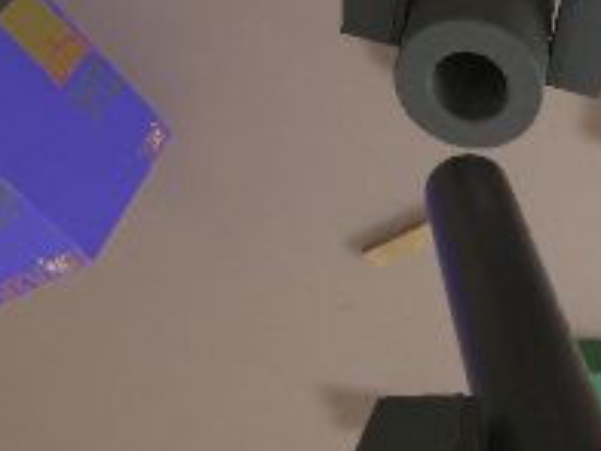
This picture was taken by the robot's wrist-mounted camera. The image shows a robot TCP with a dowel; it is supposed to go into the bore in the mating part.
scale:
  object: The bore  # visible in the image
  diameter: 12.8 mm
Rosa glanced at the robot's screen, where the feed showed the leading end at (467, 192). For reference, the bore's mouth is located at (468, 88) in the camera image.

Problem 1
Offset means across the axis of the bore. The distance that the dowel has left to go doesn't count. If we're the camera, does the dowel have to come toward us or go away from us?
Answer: away from us
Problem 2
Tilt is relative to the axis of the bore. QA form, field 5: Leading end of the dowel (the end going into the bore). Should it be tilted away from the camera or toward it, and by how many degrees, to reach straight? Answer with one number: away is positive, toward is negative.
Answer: -17°
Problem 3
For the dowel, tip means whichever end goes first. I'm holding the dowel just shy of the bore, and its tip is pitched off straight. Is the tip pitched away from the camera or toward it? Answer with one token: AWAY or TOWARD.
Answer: AWAY
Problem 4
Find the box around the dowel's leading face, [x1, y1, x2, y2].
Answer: [430, 158, 503, 225]
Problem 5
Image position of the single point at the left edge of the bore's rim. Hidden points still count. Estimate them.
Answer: (430, 78)
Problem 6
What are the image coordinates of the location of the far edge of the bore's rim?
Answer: (462, 119)
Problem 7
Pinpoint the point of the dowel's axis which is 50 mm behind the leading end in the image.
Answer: (529, 383)
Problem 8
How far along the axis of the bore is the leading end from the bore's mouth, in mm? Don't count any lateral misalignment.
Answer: 29 mm
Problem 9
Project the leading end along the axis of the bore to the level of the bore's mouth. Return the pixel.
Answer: (488, 84)
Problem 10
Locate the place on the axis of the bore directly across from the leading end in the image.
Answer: (445, 195)
